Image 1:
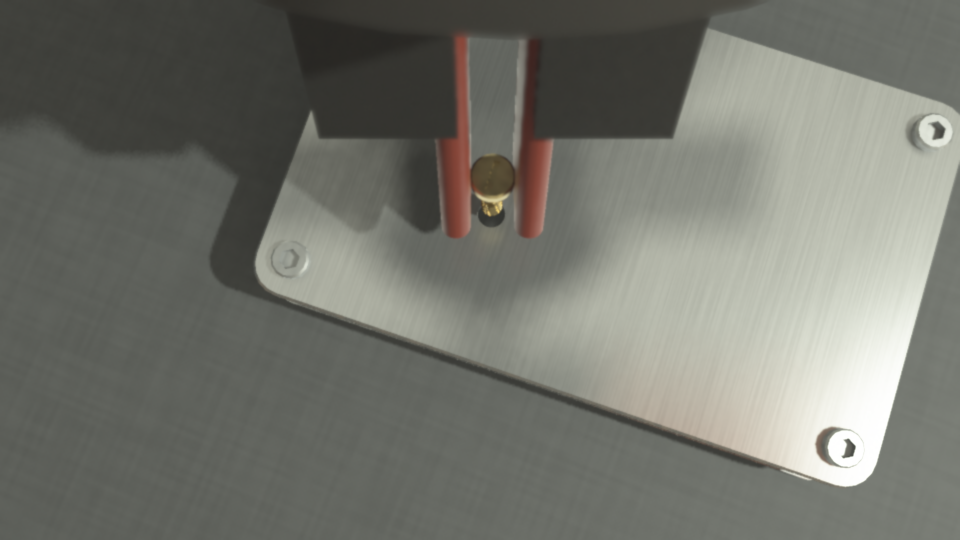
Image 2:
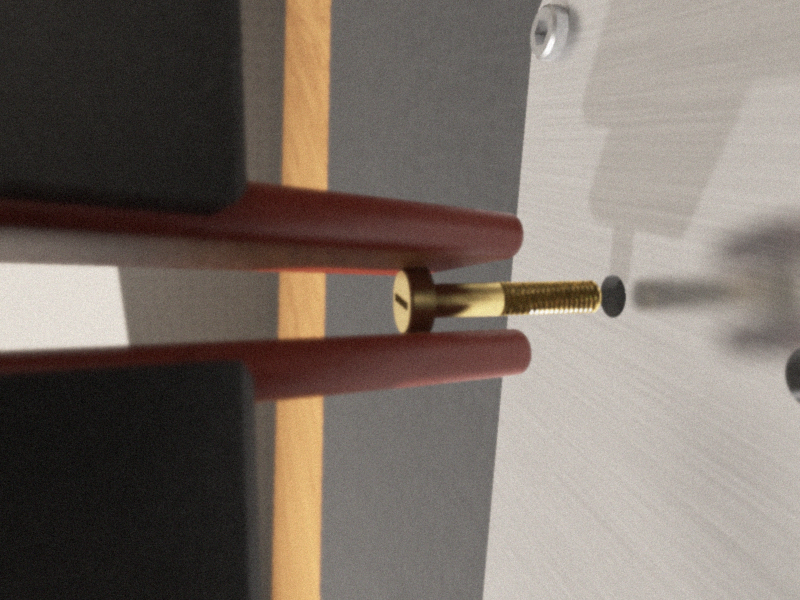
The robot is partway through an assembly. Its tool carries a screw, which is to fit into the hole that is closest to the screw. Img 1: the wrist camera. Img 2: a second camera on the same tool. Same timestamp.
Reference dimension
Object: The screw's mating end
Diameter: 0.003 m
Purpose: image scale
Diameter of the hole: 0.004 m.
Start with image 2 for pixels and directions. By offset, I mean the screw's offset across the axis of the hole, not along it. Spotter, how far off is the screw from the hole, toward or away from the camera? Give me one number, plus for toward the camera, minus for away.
+0.7 mm
